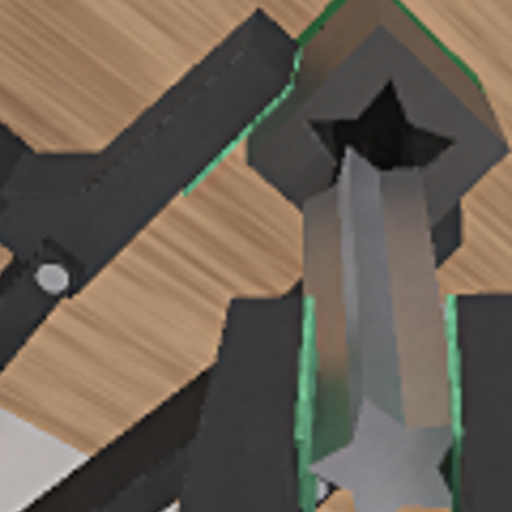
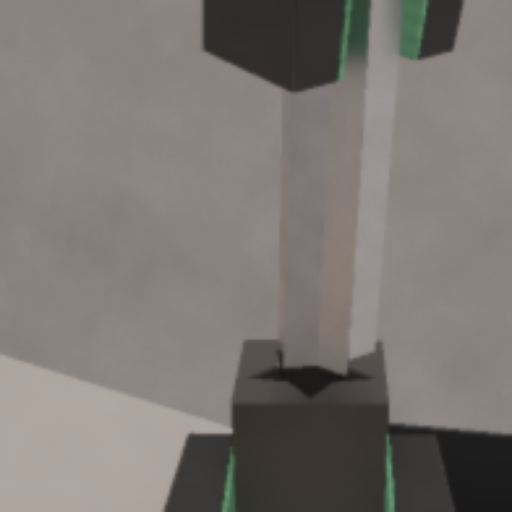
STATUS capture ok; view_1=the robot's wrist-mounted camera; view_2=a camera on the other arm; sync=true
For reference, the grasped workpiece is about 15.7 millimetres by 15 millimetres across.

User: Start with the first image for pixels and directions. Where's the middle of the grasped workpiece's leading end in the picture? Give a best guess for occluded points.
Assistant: (366, 202)
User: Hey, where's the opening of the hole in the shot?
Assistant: (378, 156)
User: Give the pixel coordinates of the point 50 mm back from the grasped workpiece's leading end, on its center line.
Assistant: (383, 397)
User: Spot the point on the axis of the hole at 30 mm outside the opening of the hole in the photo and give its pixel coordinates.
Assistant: (394, 236)
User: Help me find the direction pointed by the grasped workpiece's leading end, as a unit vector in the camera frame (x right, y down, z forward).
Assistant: [-0.04, -0.50, 0.86]
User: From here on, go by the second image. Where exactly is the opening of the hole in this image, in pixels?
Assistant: (311, 369)
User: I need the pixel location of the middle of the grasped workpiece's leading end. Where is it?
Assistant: (322, 352)
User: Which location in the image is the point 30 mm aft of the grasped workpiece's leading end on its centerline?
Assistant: (332, 160)
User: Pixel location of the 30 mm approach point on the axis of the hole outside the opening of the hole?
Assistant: (311, 184)
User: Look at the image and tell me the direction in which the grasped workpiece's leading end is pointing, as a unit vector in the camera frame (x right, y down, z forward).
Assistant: [-0.03, 0.83, 0.55]
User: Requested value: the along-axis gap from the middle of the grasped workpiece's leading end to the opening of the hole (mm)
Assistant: 5 mm
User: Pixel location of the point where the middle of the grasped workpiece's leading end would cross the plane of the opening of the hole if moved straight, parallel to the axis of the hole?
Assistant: (322, 381)
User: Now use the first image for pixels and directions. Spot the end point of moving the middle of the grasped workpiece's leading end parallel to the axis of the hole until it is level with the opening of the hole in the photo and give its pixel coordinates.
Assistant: (364, 189)
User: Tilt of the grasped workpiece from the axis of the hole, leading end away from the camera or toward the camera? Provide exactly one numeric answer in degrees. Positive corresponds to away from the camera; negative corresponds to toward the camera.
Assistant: -4
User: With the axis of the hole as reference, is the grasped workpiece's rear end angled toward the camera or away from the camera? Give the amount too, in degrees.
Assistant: away, 4 degrees
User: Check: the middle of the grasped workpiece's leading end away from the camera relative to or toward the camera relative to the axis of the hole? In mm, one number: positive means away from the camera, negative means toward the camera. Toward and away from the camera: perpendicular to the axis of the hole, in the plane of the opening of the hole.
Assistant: 4
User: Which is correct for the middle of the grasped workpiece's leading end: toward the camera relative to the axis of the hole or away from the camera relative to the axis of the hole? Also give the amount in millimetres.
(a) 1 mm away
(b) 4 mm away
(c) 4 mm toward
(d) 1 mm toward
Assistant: b
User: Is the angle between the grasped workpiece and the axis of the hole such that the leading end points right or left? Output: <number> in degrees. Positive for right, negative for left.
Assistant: 2
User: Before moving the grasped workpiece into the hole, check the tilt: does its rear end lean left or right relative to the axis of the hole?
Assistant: left
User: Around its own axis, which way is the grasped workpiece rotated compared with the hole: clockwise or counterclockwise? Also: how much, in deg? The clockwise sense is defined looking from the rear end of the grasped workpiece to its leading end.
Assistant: counterclockwise, 26 degrees
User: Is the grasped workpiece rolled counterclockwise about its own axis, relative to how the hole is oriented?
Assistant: yes
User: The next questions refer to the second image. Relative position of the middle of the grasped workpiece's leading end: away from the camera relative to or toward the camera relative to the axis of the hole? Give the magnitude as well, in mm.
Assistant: toward, 5 mm
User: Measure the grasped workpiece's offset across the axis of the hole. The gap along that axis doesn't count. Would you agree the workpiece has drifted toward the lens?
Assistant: Yes
